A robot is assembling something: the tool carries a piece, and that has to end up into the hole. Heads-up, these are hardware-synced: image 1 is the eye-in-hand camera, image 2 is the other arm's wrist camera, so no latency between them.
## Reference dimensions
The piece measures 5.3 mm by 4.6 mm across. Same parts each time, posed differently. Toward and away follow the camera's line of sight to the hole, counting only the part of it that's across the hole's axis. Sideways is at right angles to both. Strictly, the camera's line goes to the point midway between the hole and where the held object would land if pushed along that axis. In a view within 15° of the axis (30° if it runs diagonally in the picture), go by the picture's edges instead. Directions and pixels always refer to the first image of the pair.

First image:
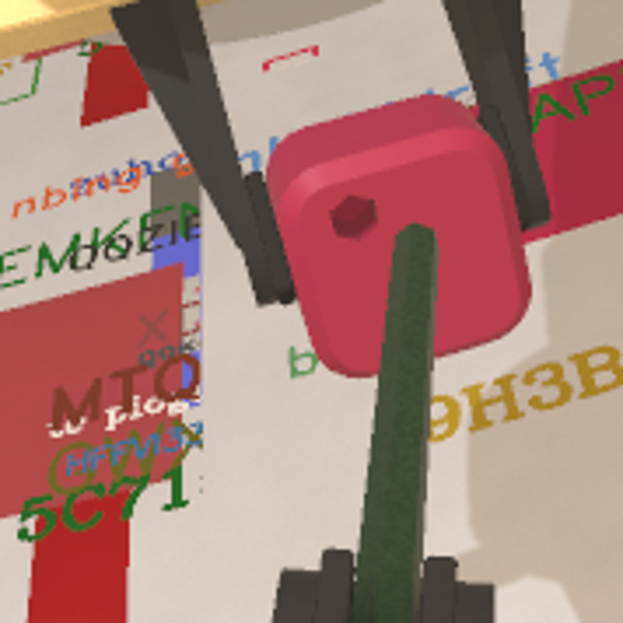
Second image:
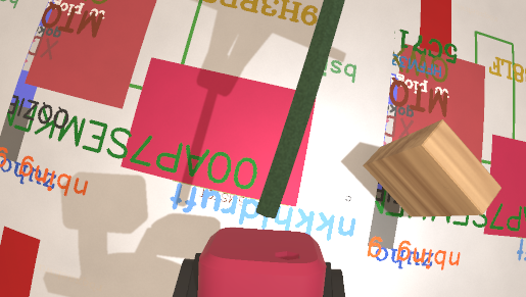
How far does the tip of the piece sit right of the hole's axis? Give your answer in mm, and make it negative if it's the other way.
5.2
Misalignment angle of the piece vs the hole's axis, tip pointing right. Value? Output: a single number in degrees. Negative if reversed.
14.4

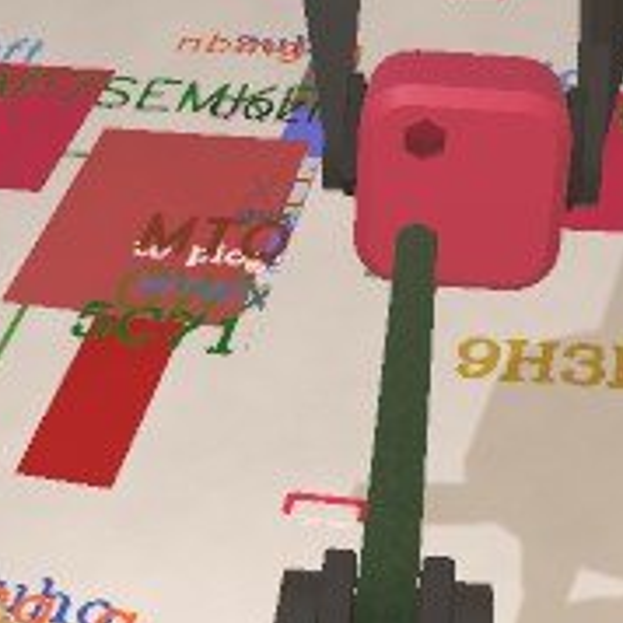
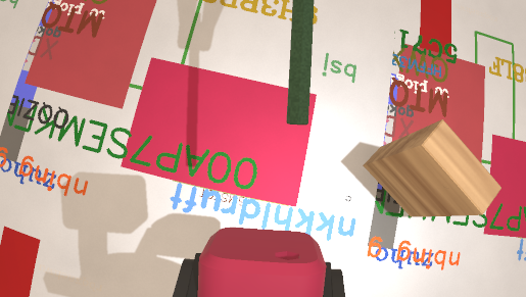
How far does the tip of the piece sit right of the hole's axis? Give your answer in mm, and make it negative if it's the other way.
0.0
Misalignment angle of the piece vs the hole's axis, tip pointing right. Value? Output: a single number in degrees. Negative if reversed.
0.0

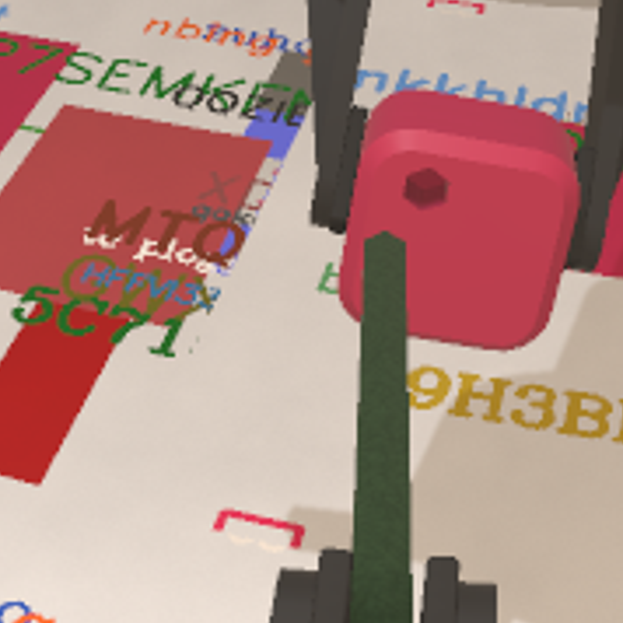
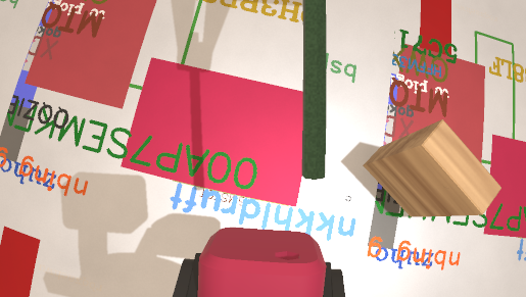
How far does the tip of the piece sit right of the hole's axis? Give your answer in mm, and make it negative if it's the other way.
-4.2
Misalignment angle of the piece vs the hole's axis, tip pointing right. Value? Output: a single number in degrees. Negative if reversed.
-2.9

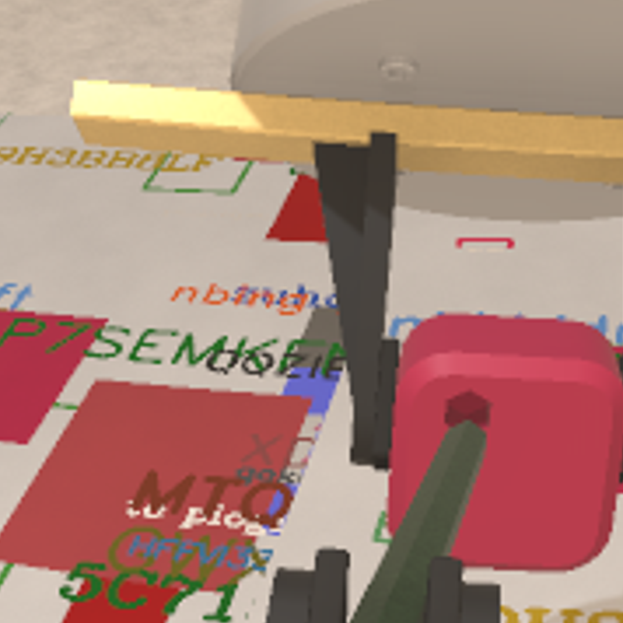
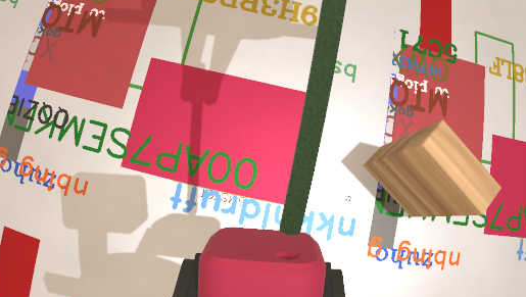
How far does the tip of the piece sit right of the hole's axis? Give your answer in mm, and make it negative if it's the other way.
-0.2
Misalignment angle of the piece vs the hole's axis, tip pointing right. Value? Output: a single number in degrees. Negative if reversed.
5.2

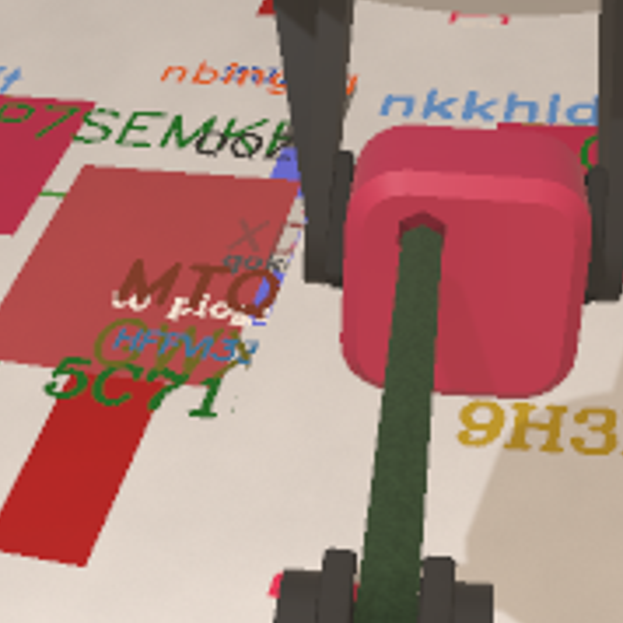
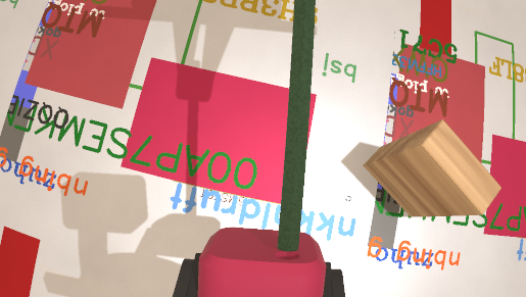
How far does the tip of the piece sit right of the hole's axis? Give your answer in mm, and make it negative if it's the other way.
0.1
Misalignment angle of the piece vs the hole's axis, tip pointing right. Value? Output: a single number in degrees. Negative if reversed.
0.5
